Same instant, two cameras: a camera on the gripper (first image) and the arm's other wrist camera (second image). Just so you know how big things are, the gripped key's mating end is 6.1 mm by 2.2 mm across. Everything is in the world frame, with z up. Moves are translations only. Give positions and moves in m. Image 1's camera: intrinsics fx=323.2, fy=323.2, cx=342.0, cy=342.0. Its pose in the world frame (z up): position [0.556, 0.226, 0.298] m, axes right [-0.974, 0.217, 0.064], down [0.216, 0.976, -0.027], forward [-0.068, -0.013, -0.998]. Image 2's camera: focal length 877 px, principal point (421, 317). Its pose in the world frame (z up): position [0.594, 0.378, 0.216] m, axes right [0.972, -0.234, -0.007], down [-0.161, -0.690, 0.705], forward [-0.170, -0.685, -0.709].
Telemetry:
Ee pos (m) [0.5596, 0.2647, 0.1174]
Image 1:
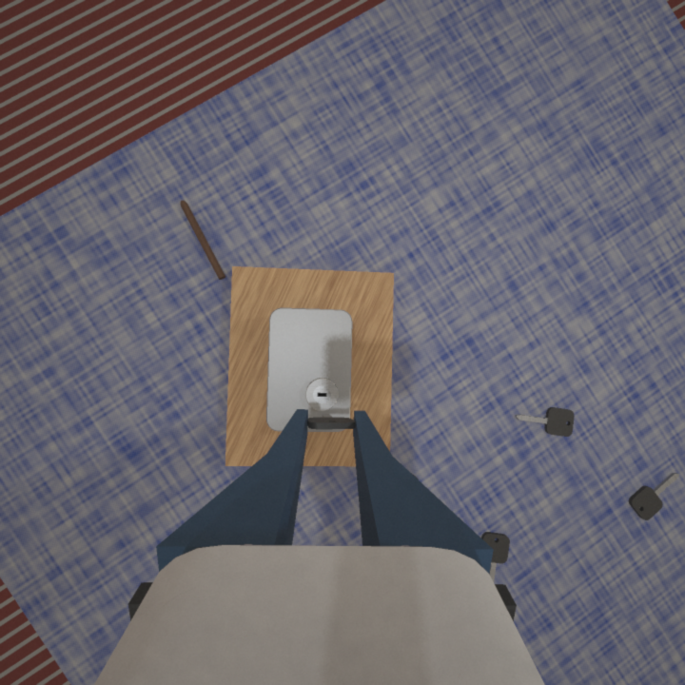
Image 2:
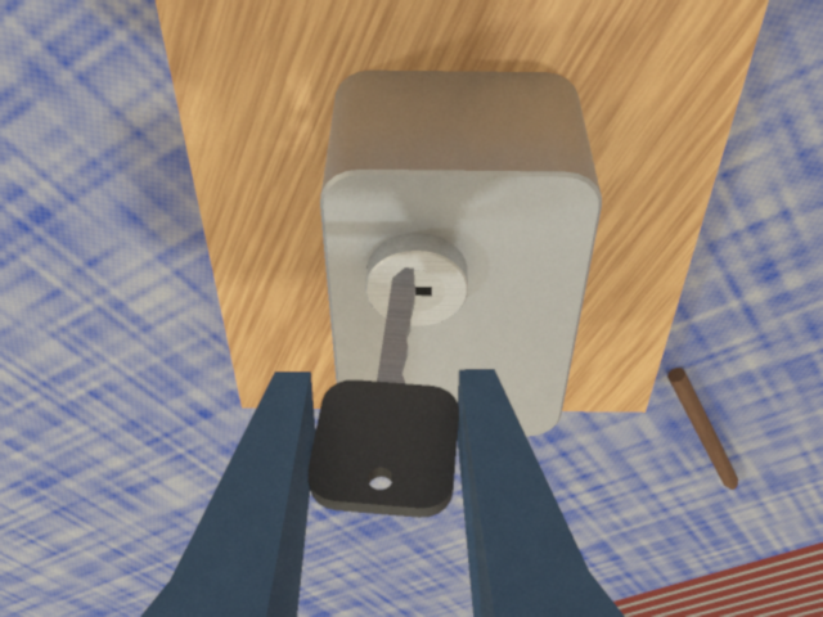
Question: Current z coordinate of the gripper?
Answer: 0.1174
